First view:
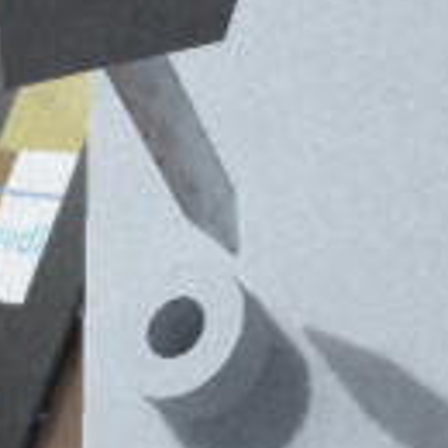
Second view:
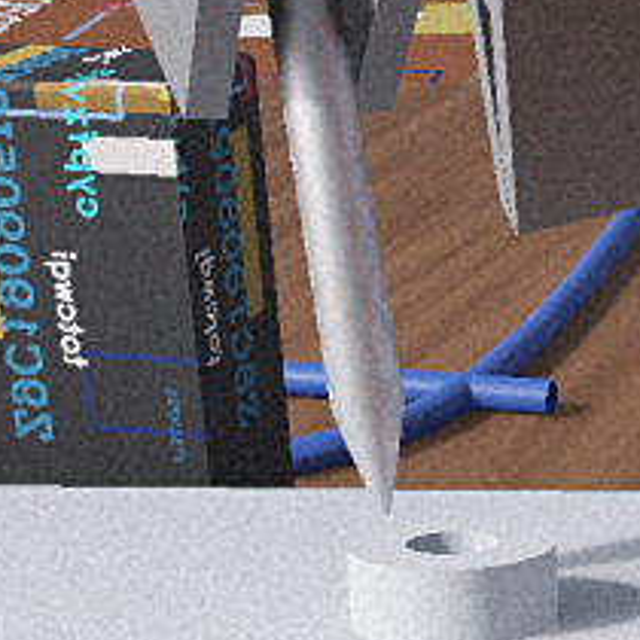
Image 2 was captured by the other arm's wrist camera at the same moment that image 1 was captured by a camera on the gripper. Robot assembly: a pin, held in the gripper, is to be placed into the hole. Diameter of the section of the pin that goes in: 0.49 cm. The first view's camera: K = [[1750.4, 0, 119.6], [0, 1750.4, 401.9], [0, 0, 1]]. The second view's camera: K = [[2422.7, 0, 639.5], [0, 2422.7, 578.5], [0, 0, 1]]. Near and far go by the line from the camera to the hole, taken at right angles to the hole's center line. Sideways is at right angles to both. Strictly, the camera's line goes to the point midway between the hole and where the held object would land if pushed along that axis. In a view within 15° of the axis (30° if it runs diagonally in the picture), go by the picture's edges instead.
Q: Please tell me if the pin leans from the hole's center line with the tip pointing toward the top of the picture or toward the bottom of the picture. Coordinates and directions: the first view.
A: Down

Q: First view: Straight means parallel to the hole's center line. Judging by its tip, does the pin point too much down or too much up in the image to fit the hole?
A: down
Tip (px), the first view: (235, 252)
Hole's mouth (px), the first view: (175, 327)
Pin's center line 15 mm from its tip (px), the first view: (177, 141)
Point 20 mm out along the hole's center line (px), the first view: (51, 224)
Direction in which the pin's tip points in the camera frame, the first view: [0.37, 0.54, 0.76]
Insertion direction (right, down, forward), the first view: [0.52, 0.38, 0.77]
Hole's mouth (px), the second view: (451, 542)
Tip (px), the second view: (385, 514)
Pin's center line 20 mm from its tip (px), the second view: (338, 216)
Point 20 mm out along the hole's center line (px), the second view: (439, 230)
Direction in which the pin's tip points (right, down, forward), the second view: [0.15, 0.99, 0.09]
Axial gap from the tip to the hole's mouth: 0.2 mm
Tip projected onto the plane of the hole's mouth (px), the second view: (385, 518)
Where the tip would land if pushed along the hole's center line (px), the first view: (237, 253)

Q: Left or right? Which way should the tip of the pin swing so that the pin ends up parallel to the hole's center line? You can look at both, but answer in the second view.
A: Left

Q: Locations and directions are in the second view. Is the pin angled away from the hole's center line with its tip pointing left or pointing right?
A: Right

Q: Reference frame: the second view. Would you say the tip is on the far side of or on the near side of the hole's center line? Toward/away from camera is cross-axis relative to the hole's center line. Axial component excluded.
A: Far side

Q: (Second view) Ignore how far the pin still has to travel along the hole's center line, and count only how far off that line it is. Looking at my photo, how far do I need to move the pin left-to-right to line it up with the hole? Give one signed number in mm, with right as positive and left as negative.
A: +4.3 mm
